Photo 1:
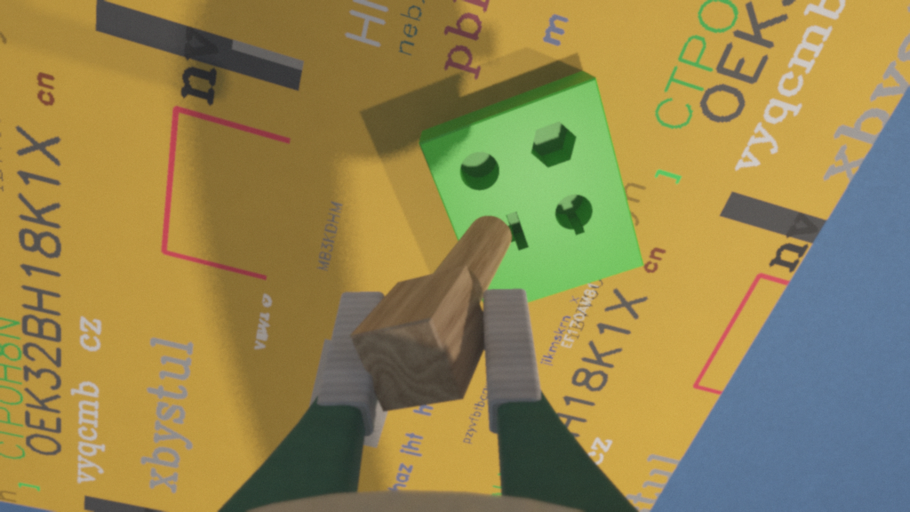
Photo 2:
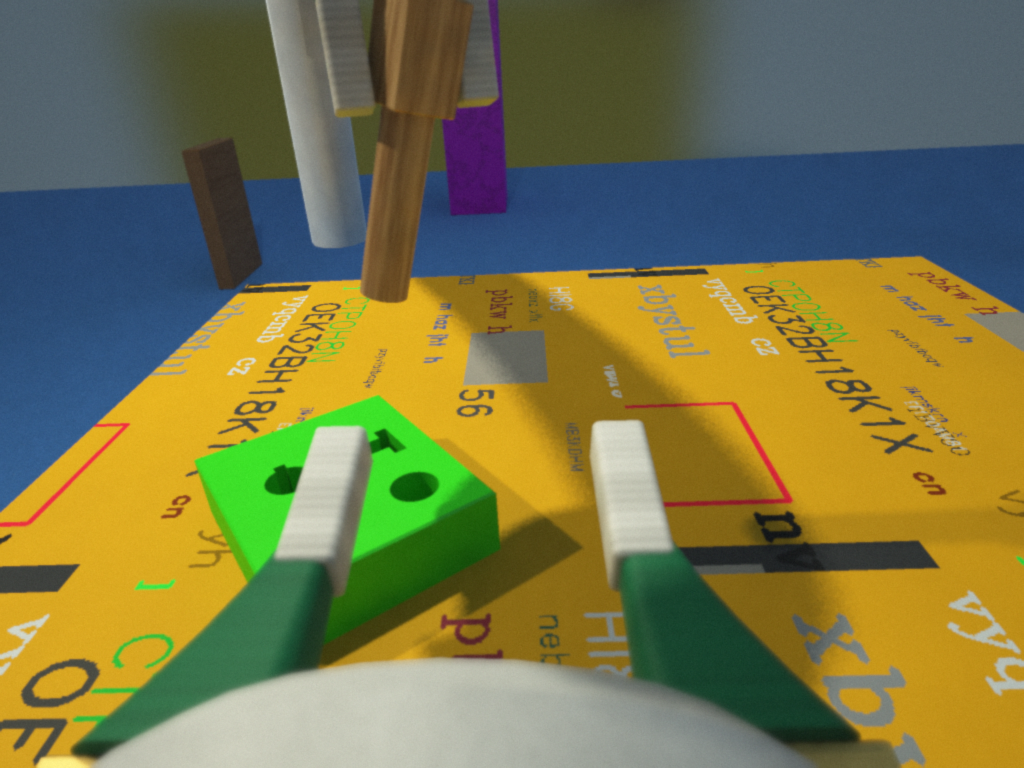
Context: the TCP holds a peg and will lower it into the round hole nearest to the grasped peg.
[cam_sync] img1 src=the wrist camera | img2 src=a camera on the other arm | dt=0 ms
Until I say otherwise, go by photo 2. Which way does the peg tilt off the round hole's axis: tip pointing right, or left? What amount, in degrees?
left, 14.9°
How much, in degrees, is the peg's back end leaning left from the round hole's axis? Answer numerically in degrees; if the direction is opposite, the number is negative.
-14.9
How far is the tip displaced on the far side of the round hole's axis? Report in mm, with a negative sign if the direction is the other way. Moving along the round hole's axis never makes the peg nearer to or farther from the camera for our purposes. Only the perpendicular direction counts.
1.3
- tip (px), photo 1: (489, 236)
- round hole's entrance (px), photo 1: (479, 171)
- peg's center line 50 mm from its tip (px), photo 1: (444, 306)
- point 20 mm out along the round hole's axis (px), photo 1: (481, 185)
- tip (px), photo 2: (383, 293)
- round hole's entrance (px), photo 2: (414, 486)
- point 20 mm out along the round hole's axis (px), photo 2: (407, 436)
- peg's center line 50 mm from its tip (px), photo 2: (408, 109)
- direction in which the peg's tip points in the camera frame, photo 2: [-0.21, 0.87, 0.45]
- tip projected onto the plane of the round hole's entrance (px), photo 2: (412, 484)
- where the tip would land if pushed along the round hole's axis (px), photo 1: (481, 174)
